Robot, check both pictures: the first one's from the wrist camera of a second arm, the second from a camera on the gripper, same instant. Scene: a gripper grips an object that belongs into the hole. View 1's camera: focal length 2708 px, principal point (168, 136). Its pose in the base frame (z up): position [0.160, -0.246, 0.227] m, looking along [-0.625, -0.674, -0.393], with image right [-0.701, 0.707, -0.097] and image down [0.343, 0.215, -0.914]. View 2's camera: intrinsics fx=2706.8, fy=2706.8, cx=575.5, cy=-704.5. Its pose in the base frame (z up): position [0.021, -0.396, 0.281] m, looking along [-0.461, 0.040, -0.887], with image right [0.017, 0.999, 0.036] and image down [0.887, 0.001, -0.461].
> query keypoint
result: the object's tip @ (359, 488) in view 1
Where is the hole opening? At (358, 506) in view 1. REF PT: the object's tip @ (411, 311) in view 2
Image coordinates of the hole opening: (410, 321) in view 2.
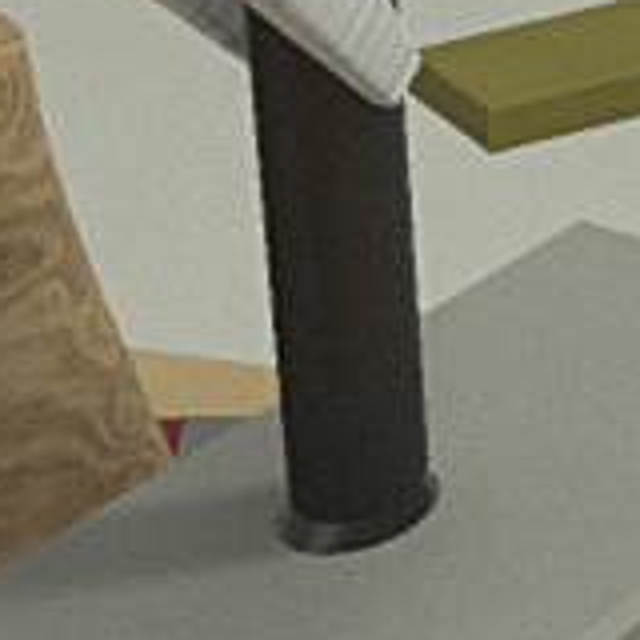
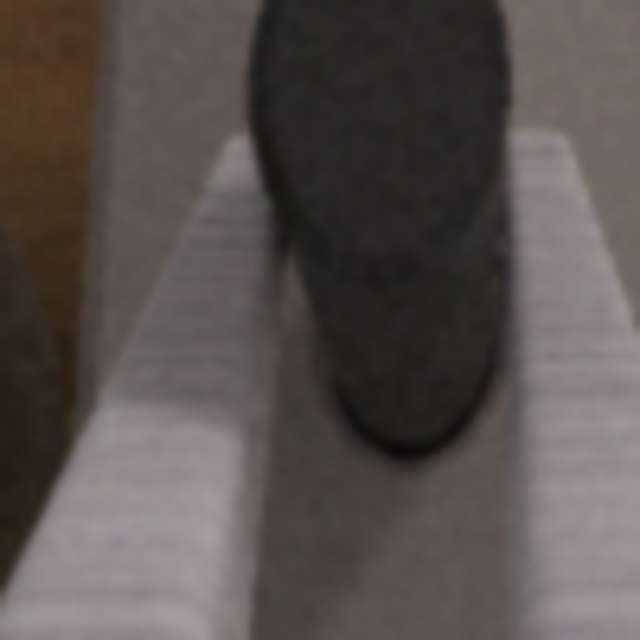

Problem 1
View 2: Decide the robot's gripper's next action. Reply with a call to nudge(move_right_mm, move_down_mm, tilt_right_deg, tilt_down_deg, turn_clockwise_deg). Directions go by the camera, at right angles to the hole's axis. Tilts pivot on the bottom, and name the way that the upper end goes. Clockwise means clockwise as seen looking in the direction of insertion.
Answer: nudge(-0.1, 0.4, 0, 0, 0)
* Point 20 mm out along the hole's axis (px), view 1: (343, 320)
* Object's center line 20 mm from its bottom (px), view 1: (345, 301)
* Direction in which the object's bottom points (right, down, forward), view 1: [0.10, 0.91, 0.39]
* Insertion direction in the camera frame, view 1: [0.10, 0.91, 0.39]
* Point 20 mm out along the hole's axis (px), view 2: (404, 279)
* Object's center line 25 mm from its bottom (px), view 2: (403, 255)
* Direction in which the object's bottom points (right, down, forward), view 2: [-0.04, 0.46, 0.89]
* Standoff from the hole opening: 1.9 mm
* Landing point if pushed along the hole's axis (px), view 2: (412, 315)
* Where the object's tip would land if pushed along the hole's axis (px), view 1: (361, 505)
